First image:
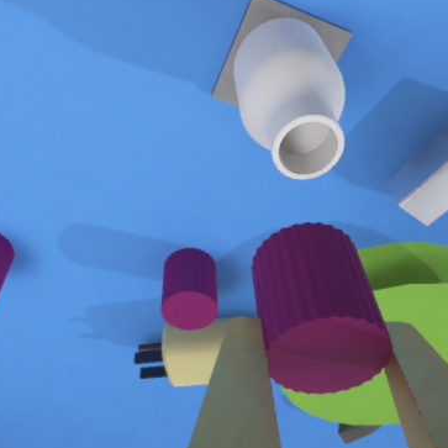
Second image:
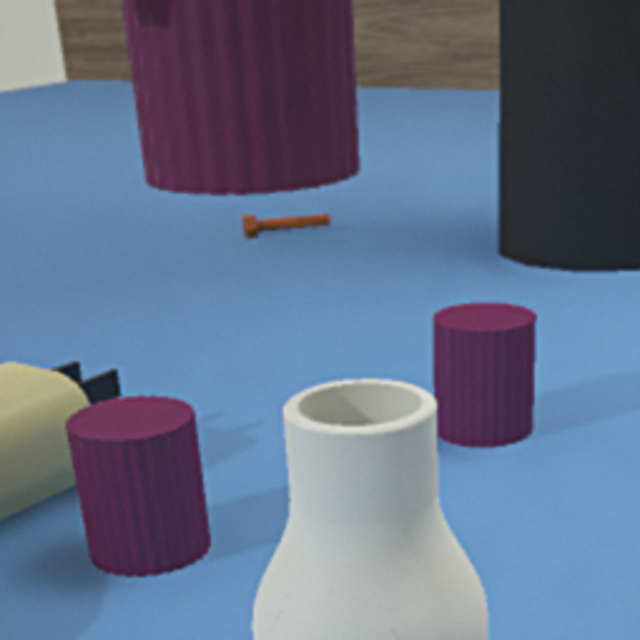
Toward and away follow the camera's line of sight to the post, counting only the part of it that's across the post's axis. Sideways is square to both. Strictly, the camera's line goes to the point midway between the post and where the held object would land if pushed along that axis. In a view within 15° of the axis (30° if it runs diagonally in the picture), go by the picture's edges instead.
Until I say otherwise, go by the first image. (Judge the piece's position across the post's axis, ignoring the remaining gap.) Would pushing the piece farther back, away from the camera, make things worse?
Yes
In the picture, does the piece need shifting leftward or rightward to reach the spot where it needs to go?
It needs shifting rightward.
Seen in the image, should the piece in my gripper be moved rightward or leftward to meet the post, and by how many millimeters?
Rightward, 8.6 mm
